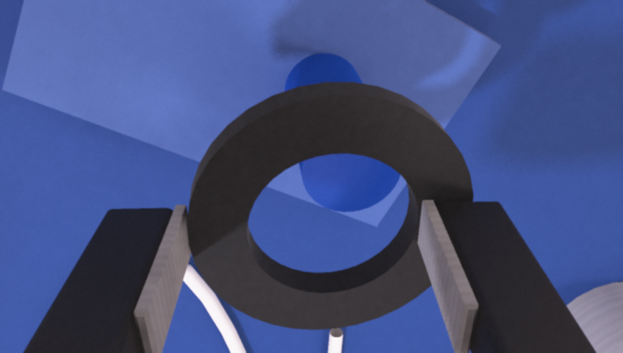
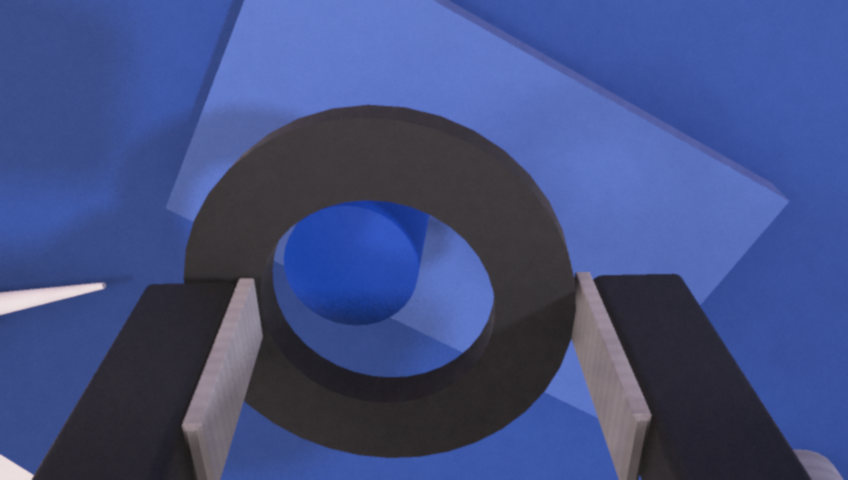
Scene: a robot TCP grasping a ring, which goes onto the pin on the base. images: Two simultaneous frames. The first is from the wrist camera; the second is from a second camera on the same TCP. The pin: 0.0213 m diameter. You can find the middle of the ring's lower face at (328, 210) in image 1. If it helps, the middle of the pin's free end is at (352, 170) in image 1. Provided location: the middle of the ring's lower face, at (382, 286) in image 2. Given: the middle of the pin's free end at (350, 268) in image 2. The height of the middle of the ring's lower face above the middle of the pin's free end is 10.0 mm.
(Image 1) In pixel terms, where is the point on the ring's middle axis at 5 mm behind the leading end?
(333, 226)

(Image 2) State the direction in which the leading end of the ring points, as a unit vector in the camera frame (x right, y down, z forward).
[0.08, -0.45, 0.89]

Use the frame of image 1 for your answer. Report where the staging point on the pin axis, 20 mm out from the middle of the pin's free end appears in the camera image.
(374, 228)

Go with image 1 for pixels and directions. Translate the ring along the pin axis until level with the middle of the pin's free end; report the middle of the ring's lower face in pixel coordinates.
(321, 183)

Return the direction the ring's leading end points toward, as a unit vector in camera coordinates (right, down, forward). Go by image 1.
[-0.12, -0.53, 0.84]

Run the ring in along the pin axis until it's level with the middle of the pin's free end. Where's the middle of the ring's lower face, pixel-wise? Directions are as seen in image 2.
(391, 254)

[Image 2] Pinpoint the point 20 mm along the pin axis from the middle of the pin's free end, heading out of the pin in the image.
(323, 340)

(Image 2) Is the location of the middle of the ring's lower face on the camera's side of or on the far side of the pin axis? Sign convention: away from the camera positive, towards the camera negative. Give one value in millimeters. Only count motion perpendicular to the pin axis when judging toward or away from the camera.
-4.5

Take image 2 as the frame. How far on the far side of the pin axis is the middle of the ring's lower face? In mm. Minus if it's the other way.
-4.5

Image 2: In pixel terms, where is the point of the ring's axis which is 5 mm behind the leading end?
(377, 305)

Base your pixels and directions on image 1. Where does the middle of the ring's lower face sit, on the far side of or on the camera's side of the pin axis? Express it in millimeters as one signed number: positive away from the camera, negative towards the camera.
0.7

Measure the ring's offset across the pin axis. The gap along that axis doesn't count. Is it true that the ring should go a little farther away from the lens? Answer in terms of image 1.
No
